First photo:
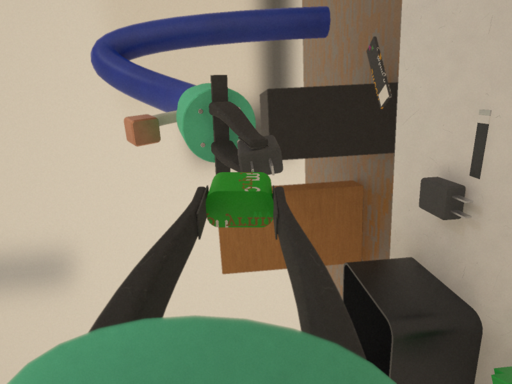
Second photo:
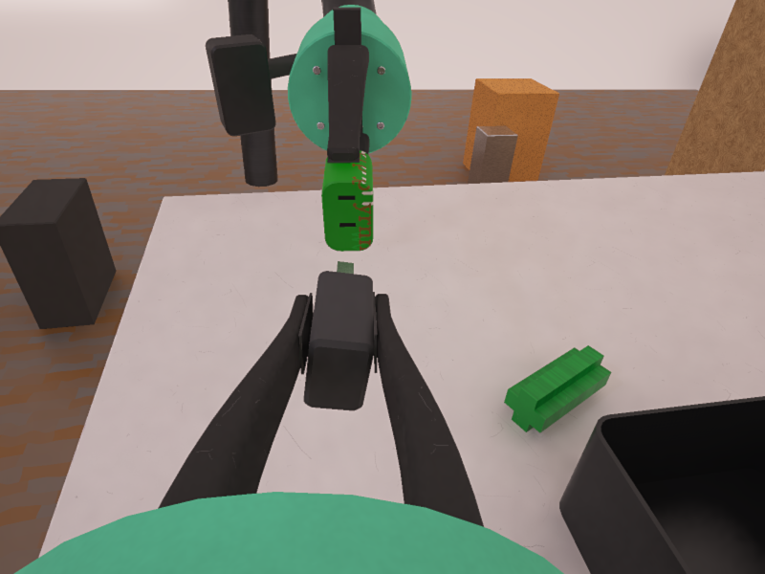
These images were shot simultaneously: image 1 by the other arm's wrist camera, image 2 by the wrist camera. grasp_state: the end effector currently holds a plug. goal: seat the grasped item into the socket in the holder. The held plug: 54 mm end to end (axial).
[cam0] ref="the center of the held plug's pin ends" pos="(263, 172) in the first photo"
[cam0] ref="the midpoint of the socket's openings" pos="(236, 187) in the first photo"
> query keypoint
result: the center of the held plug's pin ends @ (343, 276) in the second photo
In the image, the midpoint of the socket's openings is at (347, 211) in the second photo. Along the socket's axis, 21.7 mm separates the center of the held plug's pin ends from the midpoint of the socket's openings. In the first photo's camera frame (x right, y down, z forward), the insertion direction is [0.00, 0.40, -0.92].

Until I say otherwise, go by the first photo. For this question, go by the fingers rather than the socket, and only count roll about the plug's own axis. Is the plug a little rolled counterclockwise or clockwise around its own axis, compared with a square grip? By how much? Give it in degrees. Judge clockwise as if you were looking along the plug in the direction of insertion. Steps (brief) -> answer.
Across its tip, its midline runs from (252, 174) to (274, 170)
Square in the fingers, that would run from (252, 172) to (274, 172)
So it's rolled about 9° clockwise
So: Clockwise, 9°
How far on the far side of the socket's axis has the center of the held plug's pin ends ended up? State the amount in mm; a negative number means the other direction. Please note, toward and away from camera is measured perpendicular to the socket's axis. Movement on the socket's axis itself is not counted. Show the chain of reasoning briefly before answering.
The first photo: tip at (263, 172), socket at (236, 187)
The second photo: tip at (343, 276), socket at (347, 211)
Let g be the gap along the axis, d the offset away from the first photo's camera, and s the offset to the right in the first photo
s ≈ 16.0 mm
In the first photo it looks 12.1 mm out along the axis: 0.39 g - 0.91 d + 0.1 s = 12.1
In the second photo it looks 25.1 mm out along the axis: 0.52 g - 0.1 d + 0.85 s = 25.1
Solving: g = 21.7 mm, d = -2.2 mm
So: -2.2
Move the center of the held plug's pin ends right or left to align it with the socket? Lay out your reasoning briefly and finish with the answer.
Tip at (263, 172), socket at (236, 187)
Gap along the axis ≈ 21.7 mm
Pushed straight in, it lands at (263, 185)
Its miss has a component of 27.7 px right
Scale that way ≈ 1.73 px/mm
Offset = 27.7 / 1.73 = 16.0 mm
So: Left
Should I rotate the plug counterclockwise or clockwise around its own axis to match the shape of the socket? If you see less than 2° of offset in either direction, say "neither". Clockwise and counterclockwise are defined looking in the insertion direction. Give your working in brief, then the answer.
Across its tip, its midline runs from (252, 174) to (274, 170)
Matched to the socket, that would run from (252, 172) to (274, 172)
So it's rolled about 9° clockwise
So: Counterclockwise
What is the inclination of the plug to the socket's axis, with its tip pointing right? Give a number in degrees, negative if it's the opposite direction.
4
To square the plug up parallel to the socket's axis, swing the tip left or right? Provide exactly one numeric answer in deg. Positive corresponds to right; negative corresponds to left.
-4
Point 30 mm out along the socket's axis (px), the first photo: (238, 170)
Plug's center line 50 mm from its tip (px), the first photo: (257, 150)
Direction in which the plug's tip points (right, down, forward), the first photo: [0.06, 0.40, -0.91]
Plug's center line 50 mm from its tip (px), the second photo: (337, 370)
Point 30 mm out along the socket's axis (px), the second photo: (345, 256)
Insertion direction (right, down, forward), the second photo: [-0.03, -0.65, 0.76]
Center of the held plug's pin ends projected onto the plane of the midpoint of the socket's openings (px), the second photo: (345, 244)
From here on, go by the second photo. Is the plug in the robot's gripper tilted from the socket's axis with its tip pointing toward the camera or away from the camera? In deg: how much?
Away, 4°
